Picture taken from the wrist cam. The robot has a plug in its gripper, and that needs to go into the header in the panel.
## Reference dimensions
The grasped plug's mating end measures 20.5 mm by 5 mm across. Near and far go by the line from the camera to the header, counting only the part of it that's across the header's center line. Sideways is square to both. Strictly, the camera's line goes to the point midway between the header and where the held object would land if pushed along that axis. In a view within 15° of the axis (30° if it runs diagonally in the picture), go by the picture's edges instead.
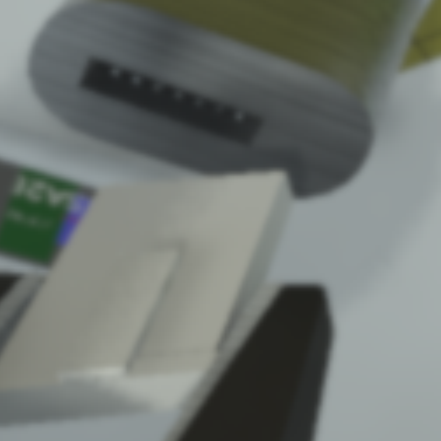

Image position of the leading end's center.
[200, 191]
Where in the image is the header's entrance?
[173, 103]
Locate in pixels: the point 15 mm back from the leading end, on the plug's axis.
[148, 301]
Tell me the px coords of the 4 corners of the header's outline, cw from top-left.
[90, 55], [265, 118], [250, 147], [77, 86]
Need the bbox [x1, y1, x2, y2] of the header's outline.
[77, 55, 265, 147]
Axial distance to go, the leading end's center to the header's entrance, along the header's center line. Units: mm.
8 mm
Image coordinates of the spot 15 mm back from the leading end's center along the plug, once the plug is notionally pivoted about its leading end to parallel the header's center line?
[142, 299]
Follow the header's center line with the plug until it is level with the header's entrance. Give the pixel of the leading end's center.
[227, 141]
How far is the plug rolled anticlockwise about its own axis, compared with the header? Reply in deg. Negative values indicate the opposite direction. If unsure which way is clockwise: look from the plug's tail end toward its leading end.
32
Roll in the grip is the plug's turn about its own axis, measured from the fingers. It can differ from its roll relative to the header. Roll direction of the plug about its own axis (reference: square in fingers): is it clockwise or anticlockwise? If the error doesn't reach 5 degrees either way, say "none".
none
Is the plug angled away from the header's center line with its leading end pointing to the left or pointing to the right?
left
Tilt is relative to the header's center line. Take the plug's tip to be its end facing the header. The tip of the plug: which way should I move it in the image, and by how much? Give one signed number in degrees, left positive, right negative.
-2°
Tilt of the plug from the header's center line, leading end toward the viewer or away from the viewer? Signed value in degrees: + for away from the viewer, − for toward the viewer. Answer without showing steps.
0
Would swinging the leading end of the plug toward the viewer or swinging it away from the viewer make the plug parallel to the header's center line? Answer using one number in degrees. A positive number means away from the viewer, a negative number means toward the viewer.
0
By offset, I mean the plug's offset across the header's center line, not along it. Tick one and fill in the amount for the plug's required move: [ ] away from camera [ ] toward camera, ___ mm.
Toward camera, 3 mm
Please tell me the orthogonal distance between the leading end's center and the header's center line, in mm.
8 mm
